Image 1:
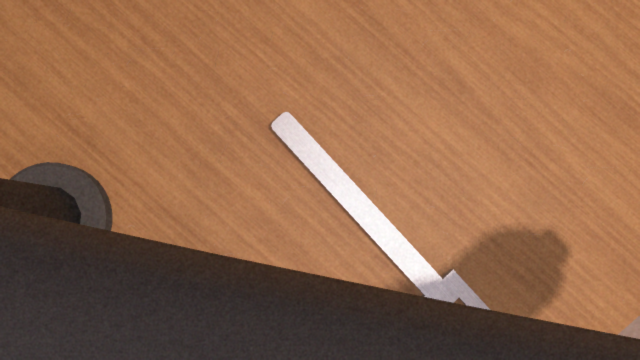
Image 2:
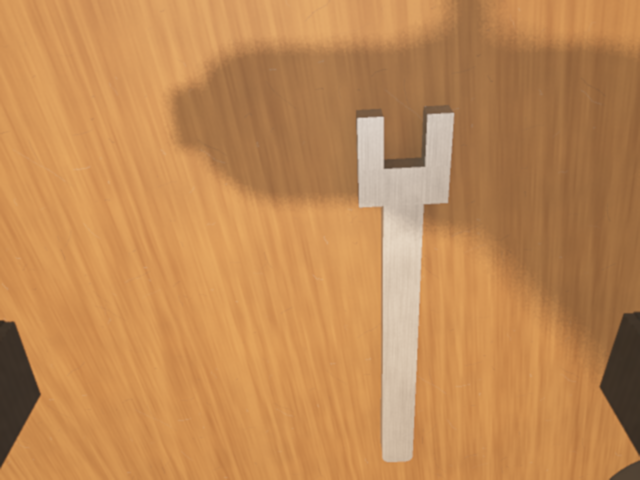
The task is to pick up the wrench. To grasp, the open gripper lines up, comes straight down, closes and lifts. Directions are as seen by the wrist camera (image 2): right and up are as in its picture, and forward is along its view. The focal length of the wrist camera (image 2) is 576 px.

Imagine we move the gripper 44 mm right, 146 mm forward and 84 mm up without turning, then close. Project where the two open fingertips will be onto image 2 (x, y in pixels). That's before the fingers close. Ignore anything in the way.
(298, 97) and (542, 94)

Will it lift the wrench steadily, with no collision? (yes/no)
no

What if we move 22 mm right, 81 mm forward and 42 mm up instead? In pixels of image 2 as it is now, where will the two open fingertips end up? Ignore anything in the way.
(223, 177) and (553, 173)

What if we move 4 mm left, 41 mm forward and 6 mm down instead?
(92, 349) and (511, 343)
